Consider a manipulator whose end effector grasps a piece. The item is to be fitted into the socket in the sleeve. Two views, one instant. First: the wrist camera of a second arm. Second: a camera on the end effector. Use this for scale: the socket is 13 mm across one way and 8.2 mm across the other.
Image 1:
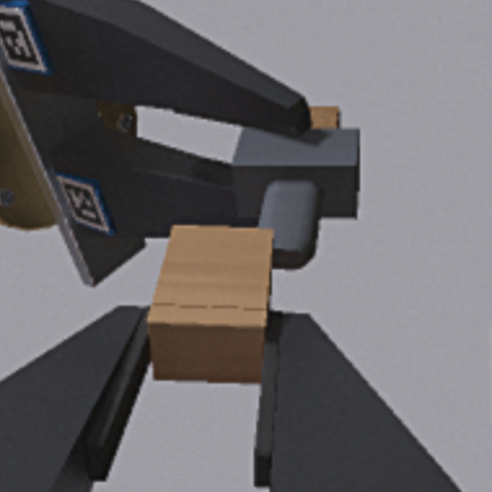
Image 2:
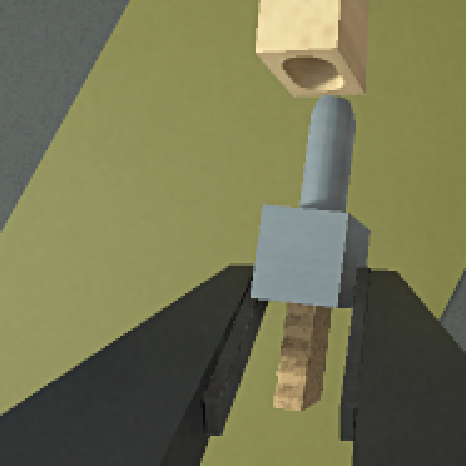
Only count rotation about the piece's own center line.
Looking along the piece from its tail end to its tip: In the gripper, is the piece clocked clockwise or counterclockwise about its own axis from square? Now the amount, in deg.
Counterclockwise, 6°

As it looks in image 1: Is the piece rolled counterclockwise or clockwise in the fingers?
Clockwise

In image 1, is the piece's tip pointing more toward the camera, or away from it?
Toward
